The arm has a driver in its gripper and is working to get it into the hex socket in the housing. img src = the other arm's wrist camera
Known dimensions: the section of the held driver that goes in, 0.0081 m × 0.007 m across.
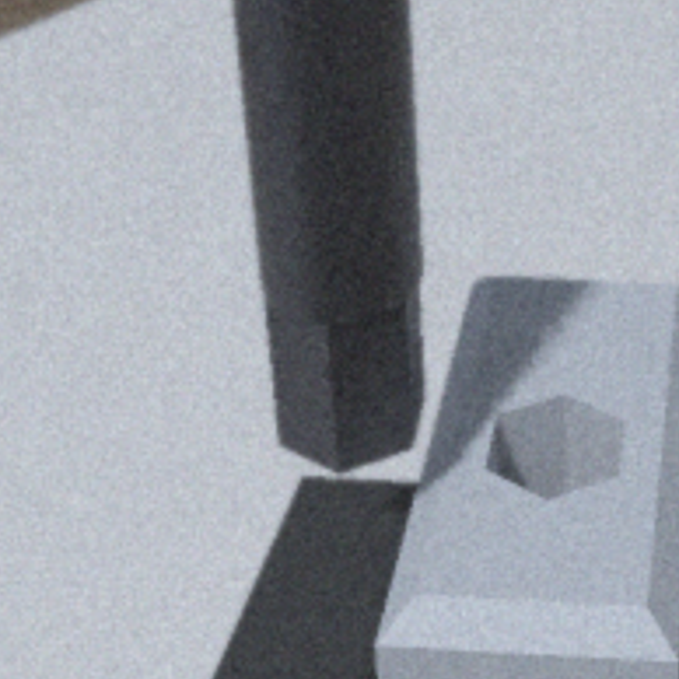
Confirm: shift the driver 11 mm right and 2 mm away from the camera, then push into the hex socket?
No. Turn the driver 2° clockwise, as seen from its tail end. Then make that move, and push it straight in.
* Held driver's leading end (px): (354, 427)
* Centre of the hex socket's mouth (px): (556, 444)
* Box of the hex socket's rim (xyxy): [486, 396, 624, 497]
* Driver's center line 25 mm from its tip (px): (323, 13)
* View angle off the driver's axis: 49°
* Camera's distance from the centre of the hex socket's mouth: 10.2 cm
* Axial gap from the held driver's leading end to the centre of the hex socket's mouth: 4 mm
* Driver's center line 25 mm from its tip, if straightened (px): (323, 13)
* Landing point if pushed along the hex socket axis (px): (358, 486)
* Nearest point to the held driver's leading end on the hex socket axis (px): (556, 386)
